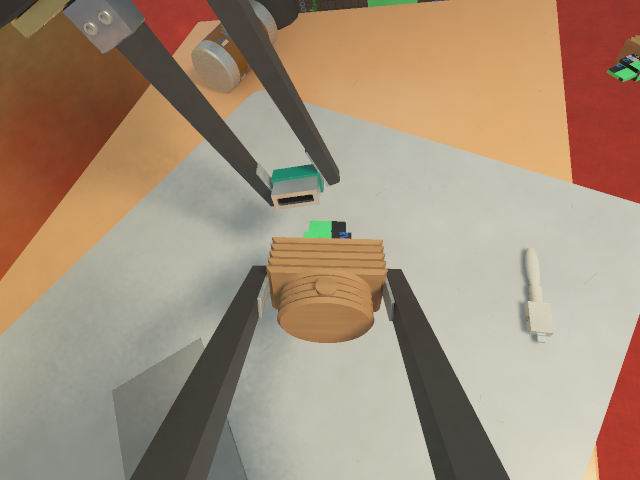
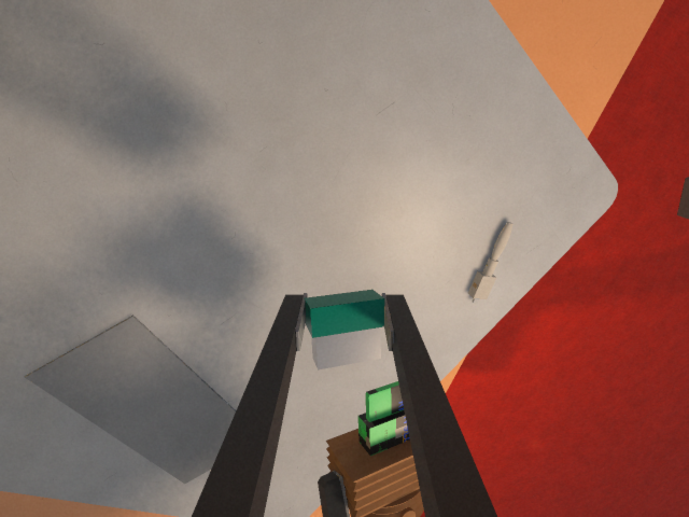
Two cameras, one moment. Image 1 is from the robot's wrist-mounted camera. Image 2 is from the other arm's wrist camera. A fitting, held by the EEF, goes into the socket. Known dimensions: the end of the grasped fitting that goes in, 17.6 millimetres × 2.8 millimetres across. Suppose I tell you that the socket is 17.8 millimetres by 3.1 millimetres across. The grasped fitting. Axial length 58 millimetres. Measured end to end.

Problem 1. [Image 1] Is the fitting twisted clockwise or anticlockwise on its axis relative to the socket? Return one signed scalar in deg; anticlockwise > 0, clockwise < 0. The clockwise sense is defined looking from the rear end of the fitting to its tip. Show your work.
Across its tip, its midline runs from (310, 222) to (344, 223)
Matched to the socket, that would run from (311, 225) to (344, 221)
So it's rolled about 11° clockwise
So: -11
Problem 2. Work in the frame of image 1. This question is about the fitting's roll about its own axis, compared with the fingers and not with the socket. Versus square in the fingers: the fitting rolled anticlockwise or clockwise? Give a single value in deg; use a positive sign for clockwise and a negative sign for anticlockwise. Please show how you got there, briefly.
Across its tip, its midline runs from (310, 222) to (344, 223)
Square in the fingers, that would run from (310, 222) to (344, 223)
So it's rolled about 0°
So: 0
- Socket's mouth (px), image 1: (295, 200)
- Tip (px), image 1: (327, 223)
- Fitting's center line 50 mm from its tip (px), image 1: (325, 307)
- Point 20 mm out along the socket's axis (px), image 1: (291, 224)
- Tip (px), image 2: (385, 387)
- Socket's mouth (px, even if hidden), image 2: (346, 358)
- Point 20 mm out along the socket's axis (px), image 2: (348, 405)
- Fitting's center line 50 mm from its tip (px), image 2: (387, 490)
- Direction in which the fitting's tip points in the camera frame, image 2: [-0.04, -0.98, -0.21]
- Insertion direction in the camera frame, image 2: [-0.05, -0.98, -0.20]
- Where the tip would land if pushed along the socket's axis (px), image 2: (384, 347)
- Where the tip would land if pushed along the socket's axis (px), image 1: (328, 201)
